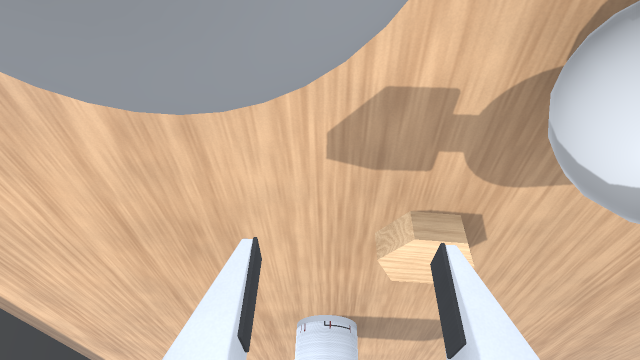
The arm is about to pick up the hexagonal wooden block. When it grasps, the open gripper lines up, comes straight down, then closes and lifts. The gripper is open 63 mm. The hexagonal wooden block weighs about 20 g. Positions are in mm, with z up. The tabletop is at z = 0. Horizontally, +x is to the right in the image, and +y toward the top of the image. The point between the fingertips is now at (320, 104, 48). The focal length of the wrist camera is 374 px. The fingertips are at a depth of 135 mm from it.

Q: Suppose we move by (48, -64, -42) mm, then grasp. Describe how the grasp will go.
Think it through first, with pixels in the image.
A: Open fingertips: (369, 241) and (482, 245)
Their height above the table: 6 mm
Way in: clear.
The fingers overlap it by 11 mm from their tips.
Width at the pads: 53 mm
Once gripped, the pads press on it head-on.
Weight: about 20 g
Center of mass: (423, 249), 2 mm horizontally from the middle of where it's gripped
The pads can hold that.
Answer: It's held firmly, and lifts cleanly.

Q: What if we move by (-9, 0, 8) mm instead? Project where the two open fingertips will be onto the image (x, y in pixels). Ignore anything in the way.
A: (230, 268) and (412, 274)

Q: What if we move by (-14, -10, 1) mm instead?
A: (227, 263) and (392, 268)

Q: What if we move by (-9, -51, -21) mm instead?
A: (260, 261) and (386, 265)

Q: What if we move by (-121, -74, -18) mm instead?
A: (61, 282) and (176, 285)

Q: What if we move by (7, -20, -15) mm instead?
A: (287, 240) and (434, 245)

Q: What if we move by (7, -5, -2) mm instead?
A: (279, 249) and (448, 255)

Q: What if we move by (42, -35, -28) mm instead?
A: (363, 235) and (494, 239)
